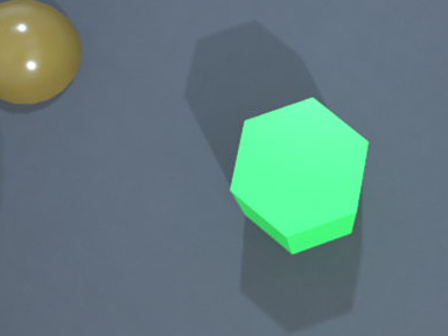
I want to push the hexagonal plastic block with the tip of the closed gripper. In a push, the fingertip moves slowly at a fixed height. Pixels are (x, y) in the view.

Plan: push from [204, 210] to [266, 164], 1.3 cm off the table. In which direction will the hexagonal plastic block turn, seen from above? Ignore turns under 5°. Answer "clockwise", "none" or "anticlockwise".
clockwise

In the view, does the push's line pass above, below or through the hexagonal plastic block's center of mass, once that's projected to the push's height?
Above it

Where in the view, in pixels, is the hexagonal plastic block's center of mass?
[301, 181]

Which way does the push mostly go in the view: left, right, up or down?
right
